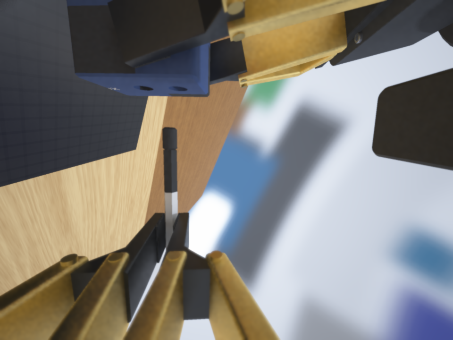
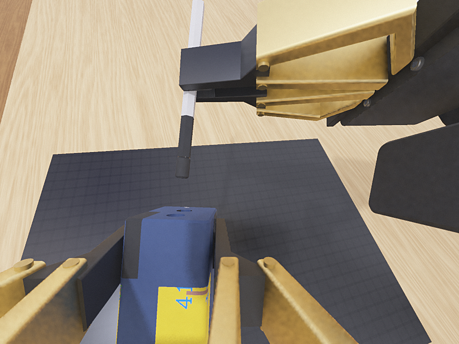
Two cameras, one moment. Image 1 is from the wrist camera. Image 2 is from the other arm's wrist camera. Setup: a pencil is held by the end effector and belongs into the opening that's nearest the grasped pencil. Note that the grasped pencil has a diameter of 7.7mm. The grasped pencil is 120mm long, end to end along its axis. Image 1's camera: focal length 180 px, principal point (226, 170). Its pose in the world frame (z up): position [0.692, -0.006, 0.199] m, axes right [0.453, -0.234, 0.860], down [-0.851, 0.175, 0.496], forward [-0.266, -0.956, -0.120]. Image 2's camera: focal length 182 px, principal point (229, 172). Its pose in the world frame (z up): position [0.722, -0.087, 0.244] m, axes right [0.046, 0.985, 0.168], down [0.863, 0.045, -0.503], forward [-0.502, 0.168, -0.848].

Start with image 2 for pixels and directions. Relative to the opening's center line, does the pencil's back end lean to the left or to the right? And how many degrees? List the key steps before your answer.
Leading end at (181, 178)
50 mm back along its center line: (190, 93)
If it were straight, that would be at (186, 93)
The difference has a component of 3.7 px to the right
At about 1.76 px/mm, that's 3.7 / 1.76 = 2.1 mm
Its back end leans asin(2.1 / 50) = 2° that way, so its leading end points to the left
Final answer: 2° right

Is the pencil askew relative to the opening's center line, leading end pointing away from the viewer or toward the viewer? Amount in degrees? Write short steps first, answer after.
Leading end at (181, 178)
50 mm back along its center line: (190, 93)
If it were straight, that would be at (186, 93)
The difference has a component of 0.9 px toward the viewer
At about 0.83 px/mm, that's 0.9 / 0.83 = 1.1 mm
Its back end leans asin(1.1 / 50) = 1° that way, so its leading end points away from the viewer
Final answer: 1° away

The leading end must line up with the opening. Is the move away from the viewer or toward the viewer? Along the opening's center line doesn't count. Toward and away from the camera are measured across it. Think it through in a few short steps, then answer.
Image 2: leading end at (181, 178), opening at (175, 215)
Image 1: leading end at (169, 127), opening at (178, 88)
Let g be the gap along the axis, d the offset away from image 2's camera, and s the offset to the right in image 2
s ≈ 2.0 mm
In image 2 it looks 20.3 mm out along the axis: 0.99 g + 0.15 d = 20.3
In image 1 it looks -4.7 mm across the axis (right is positive): -0.83 d - 0.55 s = -4.7
Solving: g = 19.8 mm, d = 4.3 mm
Final answer: Toward

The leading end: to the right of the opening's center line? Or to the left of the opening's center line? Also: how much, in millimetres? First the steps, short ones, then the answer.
Leading end at (181, 178), opening at (175, 215)
Gap along the axis ≈ 19.9 mm
Pushed straight in, it lands at (179, 213)
Its miss has a component of 3.9 px to the right
Scale that way ≈ 1.91 px/mm
Offset = 3.9 / 1.91 = 2.0 mm
Final answer: 2.0 mm right
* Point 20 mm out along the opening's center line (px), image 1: (178, 128)
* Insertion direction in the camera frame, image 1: [0.03, -0.98, -0.19]
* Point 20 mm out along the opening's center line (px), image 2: (178, 177)
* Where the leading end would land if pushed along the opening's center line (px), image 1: (168, 88)
